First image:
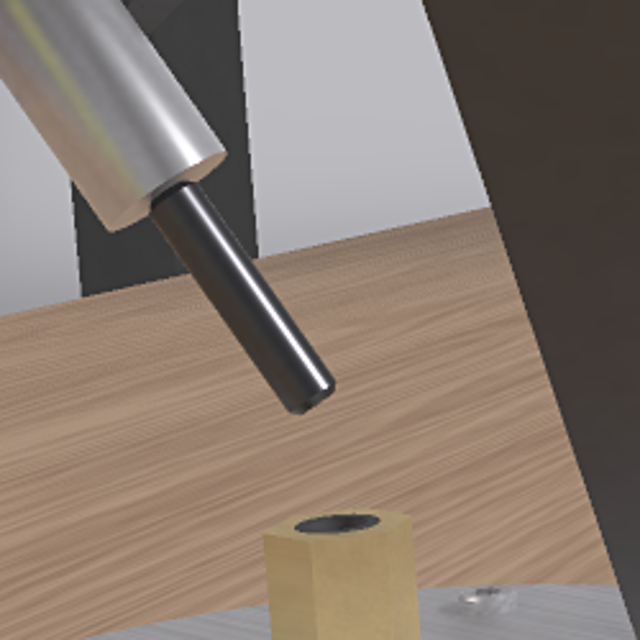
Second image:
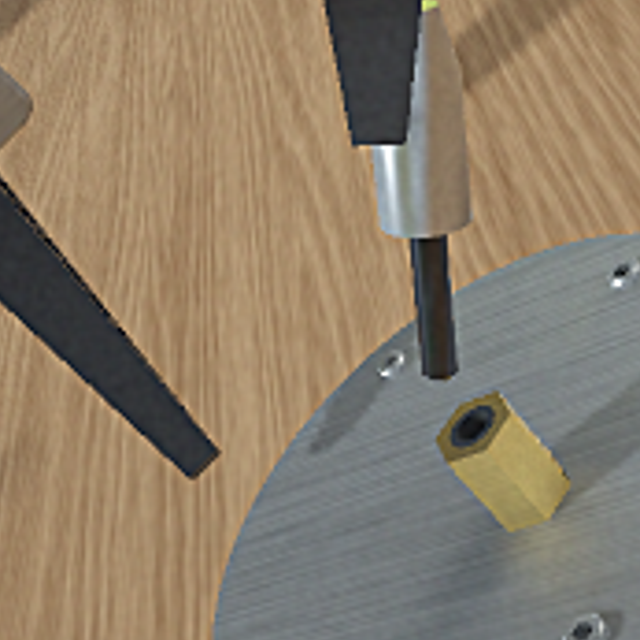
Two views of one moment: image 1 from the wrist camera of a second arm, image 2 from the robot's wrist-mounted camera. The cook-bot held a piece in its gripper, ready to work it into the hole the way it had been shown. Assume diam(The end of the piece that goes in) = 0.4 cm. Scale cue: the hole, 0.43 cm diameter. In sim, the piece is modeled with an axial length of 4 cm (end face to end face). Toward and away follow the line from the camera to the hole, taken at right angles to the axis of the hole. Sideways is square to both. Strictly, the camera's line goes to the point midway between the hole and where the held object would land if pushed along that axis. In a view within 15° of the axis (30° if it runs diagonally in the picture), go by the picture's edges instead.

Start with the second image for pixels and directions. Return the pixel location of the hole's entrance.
[472, 426]
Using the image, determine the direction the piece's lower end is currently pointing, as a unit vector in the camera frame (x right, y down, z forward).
[0.10, 0.92, 0.37]
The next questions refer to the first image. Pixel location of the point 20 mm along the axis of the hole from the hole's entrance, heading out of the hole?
[314, 238]
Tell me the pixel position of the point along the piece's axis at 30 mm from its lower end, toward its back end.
[67, 48]
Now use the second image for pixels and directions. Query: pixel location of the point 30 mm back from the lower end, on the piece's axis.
[415, 108]
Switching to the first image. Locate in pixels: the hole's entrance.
[337, 524]
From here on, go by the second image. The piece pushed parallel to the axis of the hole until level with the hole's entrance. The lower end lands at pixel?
[483, 424]
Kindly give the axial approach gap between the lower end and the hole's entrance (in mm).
8 mm
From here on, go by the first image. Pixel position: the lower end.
[317, 404]
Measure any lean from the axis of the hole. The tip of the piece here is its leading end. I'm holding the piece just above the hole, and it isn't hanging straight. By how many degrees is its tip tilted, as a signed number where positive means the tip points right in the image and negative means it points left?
30°
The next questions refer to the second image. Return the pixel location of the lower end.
[440, 376]
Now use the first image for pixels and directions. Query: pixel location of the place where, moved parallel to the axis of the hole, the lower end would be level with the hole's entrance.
[327, 521]
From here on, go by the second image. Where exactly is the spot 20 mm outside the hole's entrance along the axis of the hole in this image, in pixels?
[366, 306]
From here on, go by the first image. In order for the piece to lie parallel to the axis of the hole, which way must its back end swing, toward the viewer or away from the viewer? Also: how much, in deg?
toward, 10°
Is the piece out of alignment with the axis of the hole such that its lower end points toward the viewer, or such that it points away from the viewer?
toward
